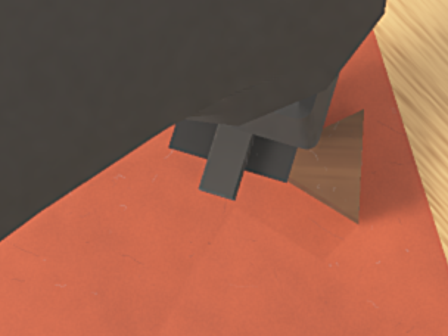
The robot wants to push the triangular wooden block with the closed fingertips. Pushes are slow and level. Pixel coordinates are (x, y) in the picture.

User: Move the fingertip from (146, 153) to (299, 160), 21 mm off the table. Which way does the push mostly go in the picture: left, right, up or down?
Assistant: right

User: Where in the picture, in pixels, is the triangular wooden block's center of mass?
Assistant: (328, 166)

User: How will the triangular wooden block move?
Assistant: It slides along with almost no turn.
